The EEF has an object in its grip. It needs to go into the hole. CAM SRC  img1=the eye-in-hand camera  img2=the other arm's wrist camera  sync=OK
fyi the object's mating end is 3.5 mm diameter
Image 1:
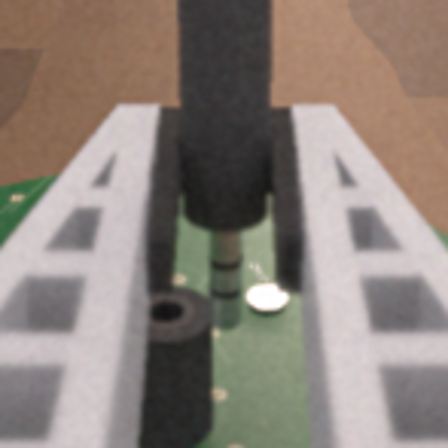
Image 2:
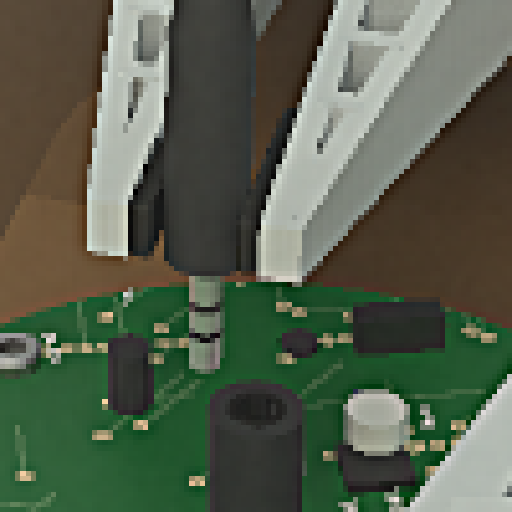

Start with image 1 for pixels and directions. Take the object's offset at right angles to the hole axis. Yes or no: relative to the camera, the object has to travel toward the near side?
No
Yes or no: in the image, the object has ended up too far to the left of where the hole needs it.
No
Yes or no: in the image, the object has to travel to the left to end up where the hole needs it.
Yes
